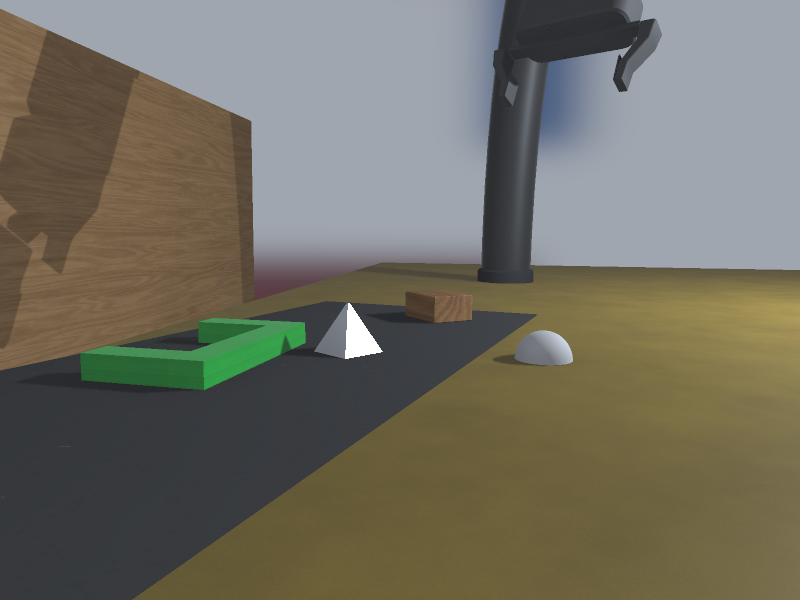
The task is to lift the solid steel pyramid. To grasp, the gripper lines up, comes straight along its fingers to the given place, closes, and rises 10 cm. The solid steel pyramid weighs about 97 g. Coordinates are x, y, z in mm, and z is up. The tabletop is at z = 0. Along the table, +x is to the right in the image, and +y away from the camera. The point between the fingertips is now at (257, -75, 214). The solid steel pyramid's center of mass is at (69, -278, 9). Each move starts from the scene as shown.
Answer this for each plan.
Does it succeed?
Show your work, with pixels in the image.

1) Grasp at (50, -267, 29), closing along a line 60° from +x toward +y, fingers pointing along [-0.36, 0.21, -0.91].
Open fingertips: (267, 315) and (366, 298)
Their height above the table: 29 mm
Way in: clear.
Between the pads: nothing. They close 7 mm to the side of it.
Answer: No

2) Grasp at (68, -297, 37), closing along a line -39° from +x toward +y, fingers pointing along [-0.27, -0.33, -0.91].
Open fingertips: (287, 293) and (411, 308)
Their height above the table: 37 mm
Way in: clear.
Between the pads: nothing. They close 6 mm to the side of it.
Answer: No
